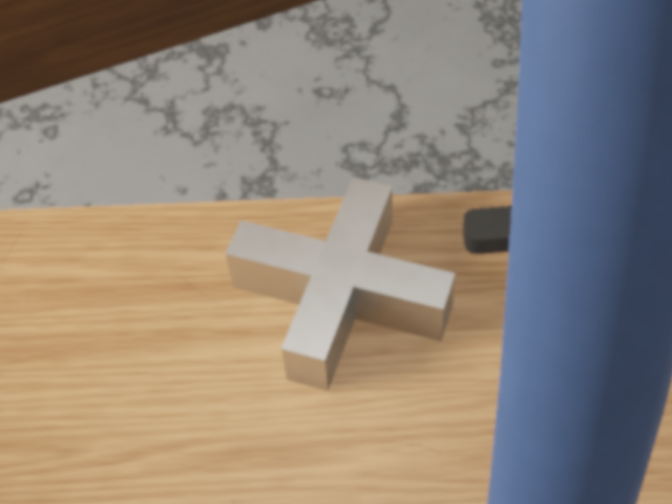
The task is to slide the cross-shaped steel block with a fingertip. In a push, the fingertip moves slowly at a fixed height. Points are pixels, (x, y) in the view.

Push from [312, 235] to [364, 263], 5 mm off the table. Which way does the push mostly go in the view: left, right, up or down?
right

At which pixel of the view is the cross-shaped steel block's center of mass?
[340, 280]

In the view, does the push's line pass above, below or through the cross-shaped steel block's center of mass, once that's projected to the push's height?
Above it

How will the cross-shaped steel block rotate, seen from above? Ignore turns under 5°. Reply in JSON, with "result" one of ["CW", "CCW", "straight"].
{"result": "CW"}
